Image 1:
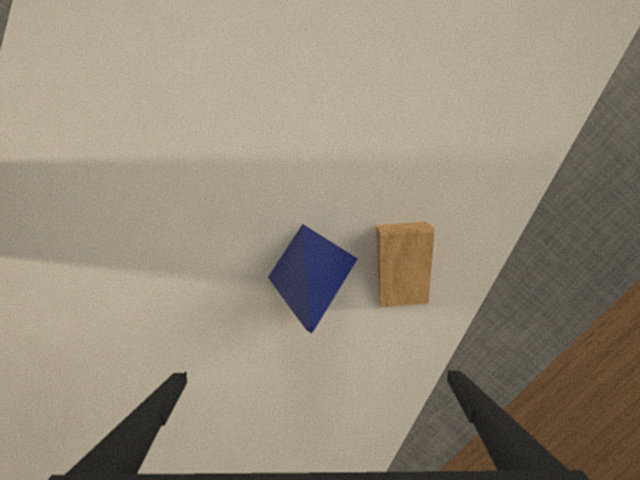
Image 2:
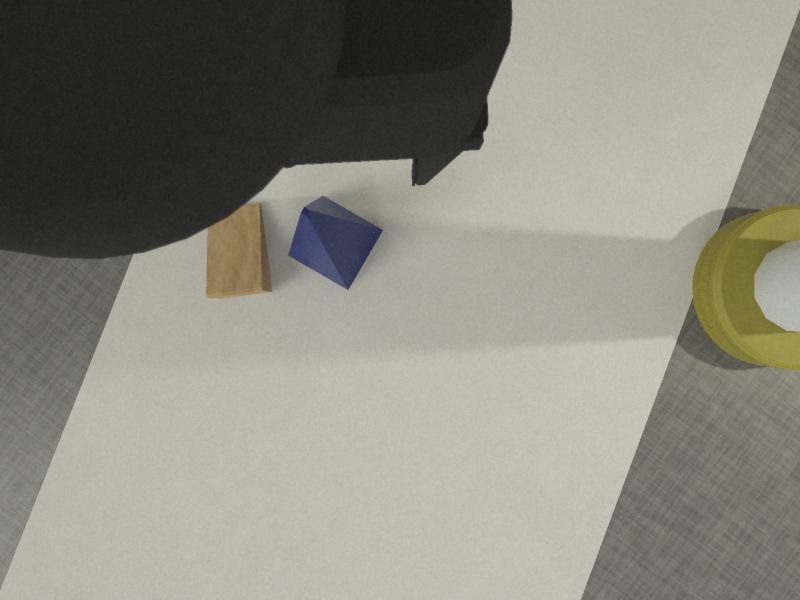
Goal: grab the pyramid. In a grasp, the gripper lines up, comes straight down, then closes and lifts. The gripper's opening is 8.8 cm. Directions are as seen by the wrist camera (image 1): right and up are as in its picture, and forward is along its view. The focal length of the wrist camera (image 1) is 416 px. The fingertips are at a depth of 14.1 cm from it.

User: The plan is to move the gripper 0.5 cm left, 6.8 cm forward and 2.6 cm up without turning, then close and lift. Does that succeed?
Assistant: No

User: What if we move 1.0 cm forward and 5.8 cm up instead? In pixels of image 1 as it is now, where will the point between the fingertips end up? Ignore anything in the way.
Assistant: (317, 208)

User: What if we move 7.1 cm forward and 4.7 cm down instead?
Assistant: (318, 423)

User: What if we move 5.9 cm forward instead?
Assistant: (318, 335)

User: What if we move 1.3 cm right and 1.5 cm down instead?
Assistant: (356, 421)
